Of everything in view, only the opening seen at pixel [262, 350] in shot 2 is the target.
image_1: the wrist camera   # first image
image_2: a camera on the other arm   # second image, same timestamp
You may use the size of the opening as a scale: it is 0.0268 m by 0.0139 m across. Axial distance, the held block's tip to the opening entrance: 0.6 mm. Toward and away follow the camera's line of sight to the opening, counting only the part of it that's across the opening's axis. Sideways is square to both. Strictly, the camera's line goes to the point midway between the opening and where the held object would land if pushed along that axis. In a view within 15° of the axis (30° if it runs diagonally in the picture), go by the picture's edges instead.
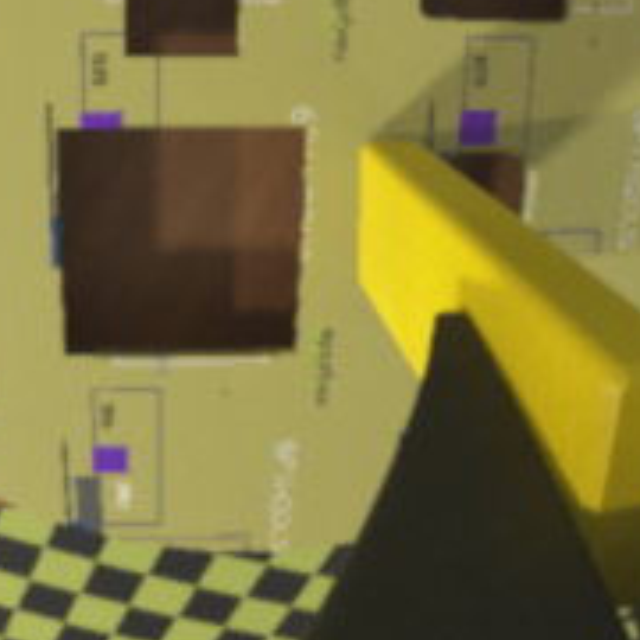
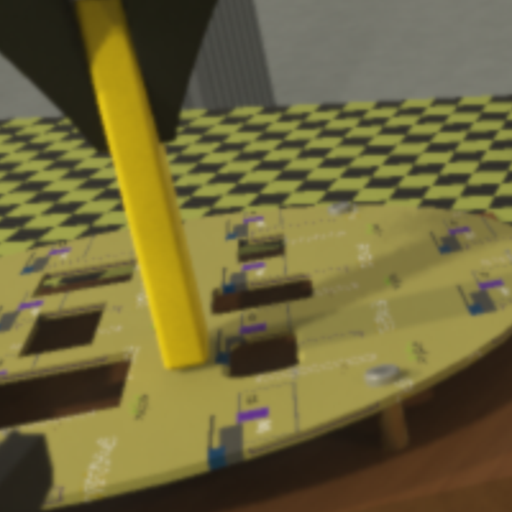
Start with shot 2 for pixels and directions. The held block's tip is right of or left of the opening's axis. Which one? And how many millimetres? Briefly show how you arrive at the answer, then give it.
Tip at (188, 354), opening at (262, 350)
Gap along the axis ≈ 0.6 mm
Pushed straight in, it lands at (189, 357)
Its miss has a component of 73.0 px left
Scale that way ≈ 5.07 px/mm
Offset = 73.0 / 5.07 = 14.4 mm
So: 14.4 mm left
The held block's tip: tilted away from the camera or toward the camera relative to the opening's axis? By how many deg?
2° toward
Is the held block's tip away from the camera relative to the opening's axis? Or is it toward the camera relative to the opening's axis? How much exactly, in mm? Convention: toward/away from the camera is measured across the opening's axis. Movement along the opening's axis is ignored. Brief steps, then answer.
Shot 2: tip at (188, 354), opening at (262, 350)
Shot 1: tip at (387, 212), opening at (480, 241)
Let g be the gap along the axis, d the offset away from shot 2's camera, and s the offset to the right in shot 2
s ≈ -14.4 mm
In shot 2 it looks 2.4 mm out along the axis: 0.95 g + 0.31 d + 0.01 s = 2.4
In shot 1 it looks -12.2 mm out along the axis: 0.48 g - 0.66 d + 0.58 s = -12.2
Solving: g = 0.6 mm, d = 6.3 mm
So: 6.3 mm away
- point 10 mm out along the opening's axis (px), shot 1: (503, 265)
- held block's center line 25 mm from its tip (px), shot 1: (439, 270)
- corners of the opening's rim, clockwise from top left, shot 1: (443, 153), (532, 152), (511, 320), (427, 325)
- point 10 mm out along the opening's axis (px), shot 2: (252, 306)
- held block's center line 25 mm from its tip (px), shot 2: (160, 240)
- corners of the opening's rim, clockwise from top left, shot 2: (229, 337), (295, 325), (298, 365), (226, 379)
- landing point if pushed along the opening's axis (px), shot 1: (386, 211)
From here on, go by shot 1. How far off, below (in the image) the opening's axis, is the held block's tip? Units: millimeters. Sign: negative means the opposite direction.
-5.0
